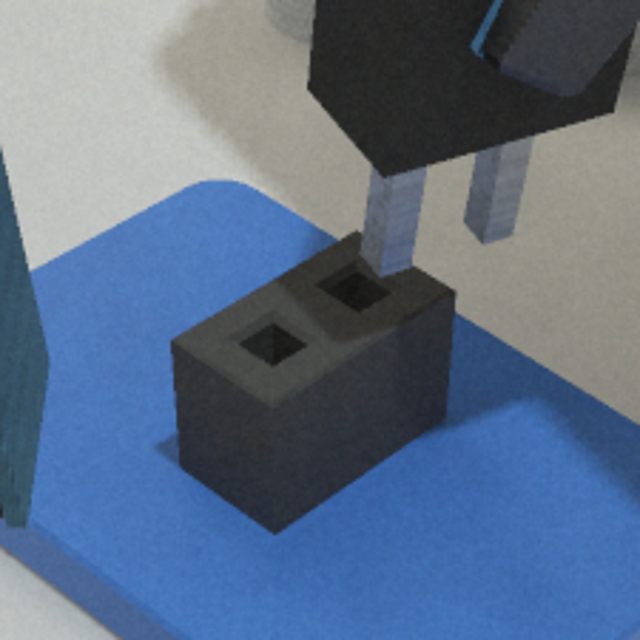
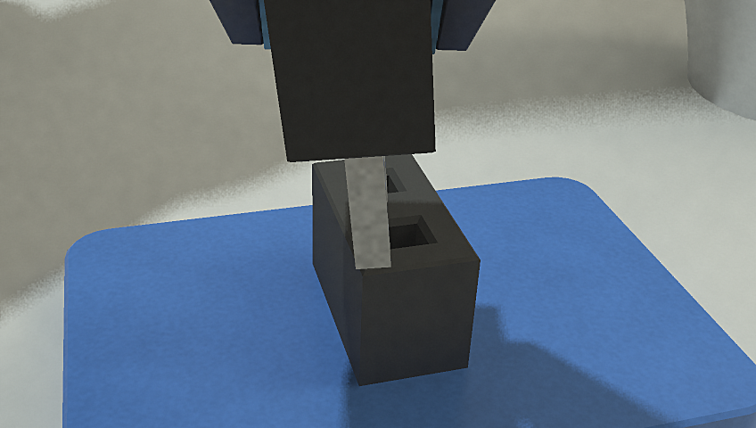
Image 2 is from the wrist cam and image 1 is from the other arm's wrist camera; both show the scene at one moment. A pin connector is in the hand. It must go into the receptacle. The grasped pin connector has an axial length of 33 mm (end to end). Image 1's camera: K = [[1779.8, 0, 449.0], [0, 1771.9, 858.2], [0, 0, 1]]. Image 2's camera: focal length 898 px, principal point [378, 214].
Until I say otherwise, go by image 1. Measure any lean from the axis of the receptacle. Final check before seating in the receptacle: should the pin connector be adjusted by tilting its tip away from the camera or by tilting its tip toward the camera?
It should be adjusted by tilting its tip 3.9° toward the camera.
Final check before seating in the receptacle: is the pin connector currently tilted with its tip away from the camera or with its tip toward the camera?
It is tilted with its tip 3.9° away from the camera.
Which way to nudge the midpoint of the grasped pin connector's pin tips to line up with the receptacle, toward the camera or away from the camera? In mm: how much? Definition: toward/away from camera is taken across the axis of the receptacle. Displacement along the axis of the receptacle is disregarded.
4.6 mm toward
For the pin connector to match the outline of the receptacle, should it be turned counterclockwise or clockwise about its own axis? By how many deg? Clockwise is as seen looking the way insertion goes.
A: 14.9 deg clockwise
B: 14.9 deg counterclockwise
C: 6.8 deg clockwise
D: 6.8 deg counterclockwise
B
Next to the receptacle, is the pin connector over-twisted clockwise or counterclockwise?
clockwise
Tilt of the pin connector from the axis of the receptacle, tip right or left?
Left
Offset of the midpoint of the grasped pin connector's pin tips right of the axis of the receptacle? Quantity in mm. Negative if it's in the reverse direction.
11.6
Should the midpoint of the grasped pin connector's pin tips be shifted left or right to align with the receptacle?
Left
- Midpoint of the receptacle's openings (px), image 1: [316, 311]
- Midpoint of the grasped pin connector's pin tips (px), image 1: [437, 244]
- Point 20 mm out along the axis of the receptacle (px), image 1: [317, 125]
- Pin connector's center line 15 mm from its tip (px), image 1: [461, 110]
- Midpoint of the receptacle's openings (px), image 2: [389, 205]
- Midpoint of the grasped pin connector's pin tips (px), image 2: [372, 224]
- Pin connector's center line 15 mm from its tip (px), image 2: [361, 100]
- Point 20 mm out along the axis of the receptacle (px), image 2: [397, 53]
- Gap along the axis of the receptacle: 5.1 mm
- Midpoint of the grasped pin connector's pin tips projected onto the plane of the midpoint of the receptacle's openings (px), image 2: [370, 262]
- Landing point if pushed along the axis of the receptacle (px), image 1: [434, 288]
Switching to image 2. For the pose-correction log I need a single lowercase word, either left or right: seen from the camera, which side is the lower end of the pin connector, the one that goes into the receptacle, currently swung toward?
right
